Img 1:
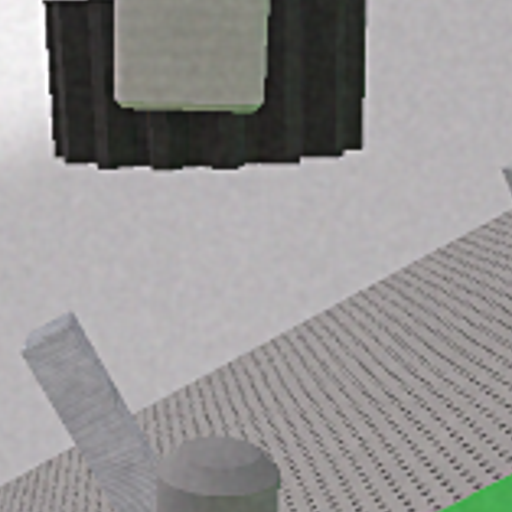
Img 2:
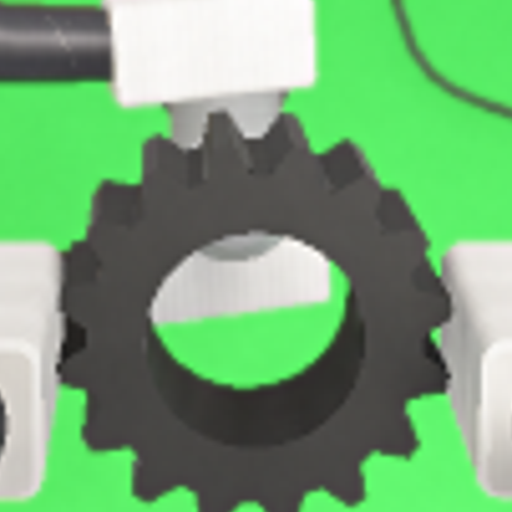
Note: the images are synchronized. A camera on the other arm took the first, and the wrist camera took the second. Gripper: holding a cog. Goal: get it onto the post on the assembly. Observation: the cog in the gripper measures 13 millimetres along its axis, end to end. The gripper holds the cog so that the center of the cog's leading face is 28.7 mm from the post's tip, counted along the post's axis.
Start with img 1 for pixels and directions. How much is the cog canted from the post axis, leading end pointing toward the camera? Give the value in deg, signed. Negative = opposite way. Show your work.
If it were straight, the cog would be seen about 82° from end-on
It's seen about 83° from end-on
Its tail end leans 83 - 82 = 1° away from the camera, so its leading end points toward the camera
Final answer: 1

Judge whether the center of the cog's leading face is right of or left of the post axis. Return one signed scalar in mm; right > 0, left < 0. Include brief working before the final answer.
Leading end at (208, 149), post at (219, 451)
Gap along the axis ≈ 28.7 mm
Pushed straight on, it lands at (197, 449)
Its miss has a component of 21.9 px left
Scale that way ≈ 10.24 px/mm
Offset = 21.9 / 10.24 = 2.1 mm
Final answer: -2.1
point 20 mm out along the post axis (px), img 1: (228, 248)
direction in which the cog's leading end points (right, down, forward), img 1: [0.04, 0.93, 0.37]
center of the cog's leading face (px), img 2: (247, 289)
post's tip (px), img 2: (233, 204)
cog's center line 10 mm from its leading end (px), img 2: (253, 329)
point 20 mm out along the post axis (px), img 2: (239, 278)
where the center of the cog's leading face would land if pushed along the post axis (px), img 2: (237, 181)
